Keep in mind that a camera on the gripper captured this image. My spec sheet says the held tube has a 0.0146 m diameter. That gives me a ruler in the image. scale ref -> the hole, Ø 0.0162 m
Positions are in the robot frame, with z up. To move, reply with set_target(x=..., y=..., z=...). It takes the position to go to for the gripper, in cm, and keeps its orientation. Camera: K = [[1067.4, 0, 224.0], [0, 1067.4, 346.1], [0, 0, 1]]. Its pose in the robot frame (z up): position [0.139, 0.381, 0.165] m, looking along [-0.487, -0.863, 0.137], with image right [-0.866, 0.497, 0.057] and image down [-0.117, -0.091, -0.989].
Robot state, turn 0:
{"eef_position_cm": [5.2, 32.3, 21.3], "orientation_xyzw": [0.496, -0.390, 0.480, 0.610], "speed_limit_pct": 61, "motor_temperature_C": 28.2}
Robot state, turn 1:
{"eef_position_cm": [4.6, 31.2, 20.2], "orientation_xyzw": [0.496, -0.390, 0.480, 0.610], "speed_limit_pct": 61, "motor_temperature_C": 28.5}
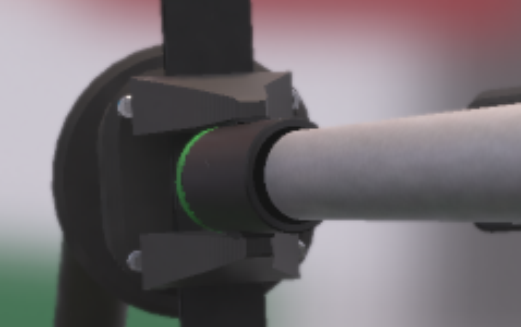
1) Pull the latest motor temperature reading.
28.5 C
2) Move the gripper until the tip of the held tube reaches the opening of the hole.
set_target(x=4.6, y=31.0, z=20.2)
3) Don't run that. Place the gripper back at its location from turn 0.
set_target(x=5.2, y=32.3, z=21.3)
